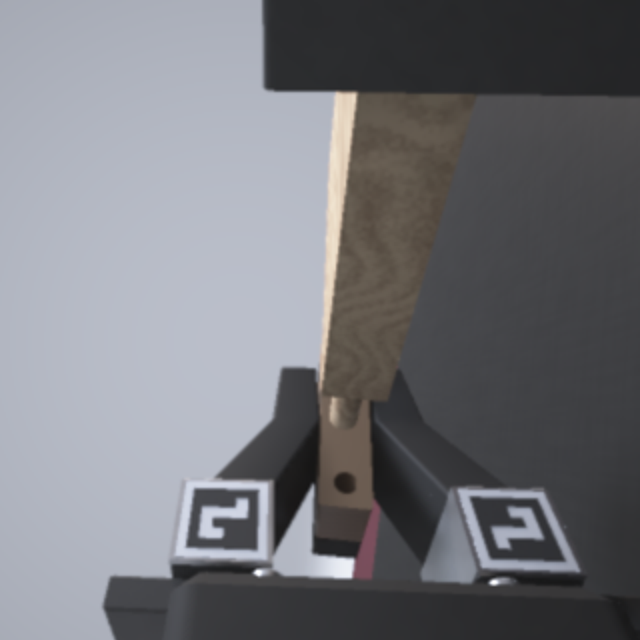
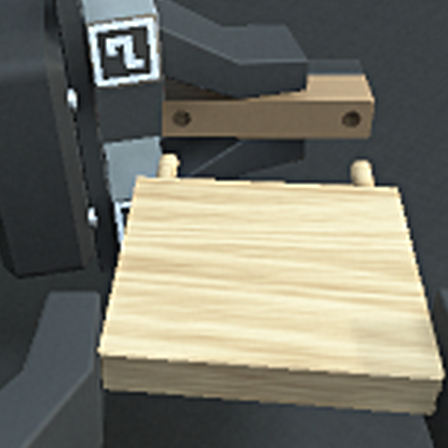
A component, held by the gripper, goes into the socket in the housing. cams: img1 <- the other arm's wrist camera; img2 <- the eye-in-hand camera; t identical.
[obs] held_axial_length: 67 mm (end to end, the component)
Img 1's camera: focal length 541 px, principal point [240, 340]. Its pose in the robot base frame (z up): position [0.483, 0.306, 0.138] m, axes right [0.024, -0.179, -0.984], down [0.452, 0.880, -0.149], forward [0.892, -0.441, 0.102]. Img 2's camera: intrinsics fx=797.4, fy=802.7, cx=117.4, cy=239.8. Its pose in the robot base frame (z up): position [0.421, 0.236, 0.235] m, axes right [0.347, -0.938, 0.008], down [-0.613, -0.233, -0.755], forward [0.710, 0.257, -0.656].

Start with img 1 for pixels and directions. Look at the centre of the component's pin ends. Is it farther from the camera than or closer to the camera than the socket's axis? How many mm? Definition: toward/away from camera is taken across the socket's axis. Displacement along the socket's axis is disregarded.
closer, 2.9 mm
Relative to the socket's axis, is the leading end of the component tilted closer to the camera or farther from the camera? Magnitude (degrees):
farther, 3 deg
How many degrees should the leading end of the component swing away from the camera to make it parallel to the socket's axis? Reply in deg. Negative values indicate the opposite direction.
-3
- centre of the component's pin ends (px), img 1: [343, 320]
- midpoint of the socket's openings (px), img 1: [345, 396]
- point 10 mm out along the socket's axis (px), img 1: [350, 367]
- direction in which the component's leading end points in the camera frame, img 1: [0.05, 0.64, 0.77]
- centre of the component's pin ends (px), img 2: [262, 164]
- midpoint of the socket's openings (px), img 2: [265, 119]
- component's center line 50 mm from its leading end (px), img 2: [263, 313]
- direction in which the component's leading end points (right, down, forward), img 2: [0.14, -0.60, 0.79]
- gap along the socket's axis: 26.2 mm
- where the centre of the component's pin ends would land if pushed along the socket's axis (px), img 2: [256, 109]
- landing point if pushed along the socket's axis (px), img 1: [331, 404]
